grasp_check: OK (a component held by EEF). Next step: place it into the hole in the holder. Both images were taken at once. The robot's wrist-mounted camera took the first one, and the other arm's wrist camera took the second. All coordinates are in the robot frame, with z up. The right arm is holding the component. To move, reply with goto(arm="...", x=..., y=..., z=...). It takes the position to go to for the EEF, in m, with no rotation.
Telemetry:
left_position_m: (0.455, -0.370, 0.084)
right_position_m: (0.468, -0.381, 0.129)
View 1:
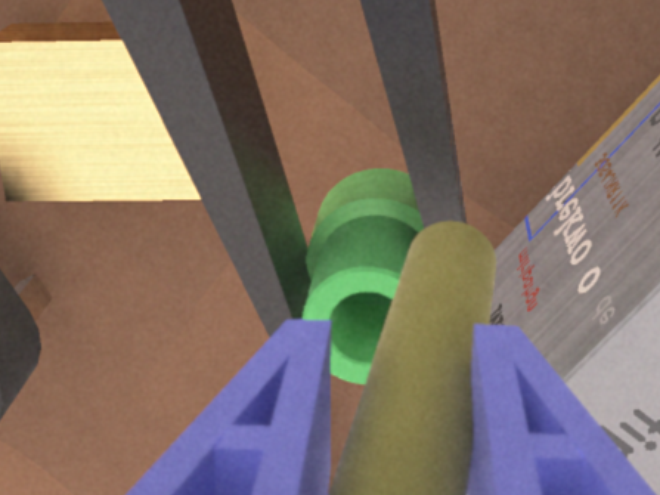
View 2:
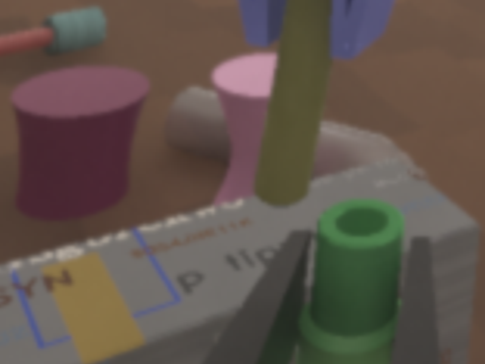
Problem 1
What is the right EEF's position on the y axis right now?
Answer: -0.381 m

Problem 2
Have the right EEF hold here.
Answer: goto(arm="right", x=0.468, y=-0.381, z=0.129)
